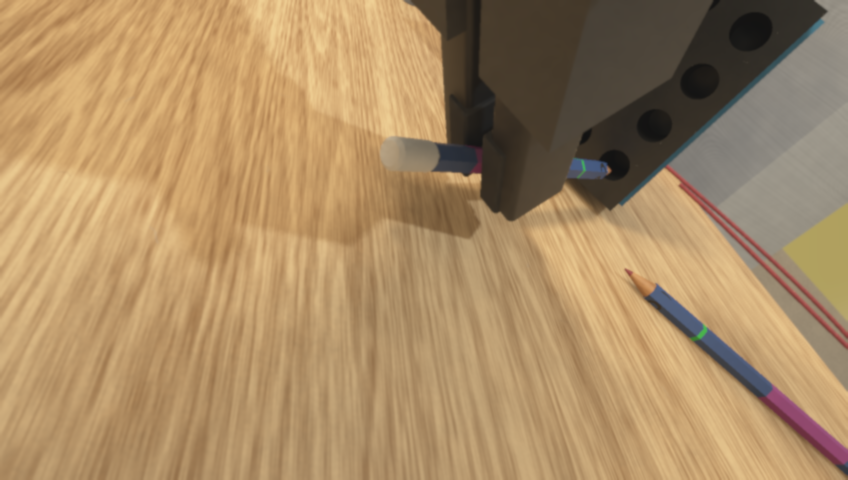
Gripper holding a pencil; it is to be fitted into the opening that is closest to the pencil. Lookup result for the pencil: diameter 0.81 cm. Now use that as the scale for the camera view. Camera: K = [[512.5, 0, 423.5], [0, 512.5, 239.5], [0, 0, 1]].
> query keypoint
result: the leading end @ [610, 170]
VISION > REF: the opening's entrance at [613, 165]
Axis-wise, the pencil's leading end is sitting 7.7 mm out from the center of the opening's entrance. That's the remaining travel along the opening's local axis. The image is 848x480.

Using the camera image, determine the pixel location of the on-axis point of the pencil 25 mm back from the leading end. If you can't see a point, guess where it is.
[588, 169]

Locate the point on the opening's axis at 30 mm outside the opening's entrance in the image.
[599, 174]

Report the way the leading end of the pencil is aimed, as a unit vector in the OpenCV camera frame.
[0.63, -0.08, 0.77]

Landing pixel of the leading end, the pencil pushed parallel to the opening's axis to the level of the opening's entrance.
[613, 168]

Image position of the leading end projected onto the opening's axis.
[610, 167]

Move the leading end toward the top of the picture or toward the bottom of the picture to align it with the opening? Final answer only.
up

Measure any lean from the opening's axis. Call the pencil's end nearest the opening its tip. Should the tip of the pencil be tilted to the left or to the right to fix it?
The tip should be tilted to the left.

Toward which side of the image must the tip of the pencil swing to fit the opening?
Left

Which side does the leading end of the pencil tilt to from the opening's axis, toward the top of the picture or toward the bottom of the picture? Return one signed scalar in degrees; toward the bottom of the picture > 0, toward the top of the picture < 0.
9
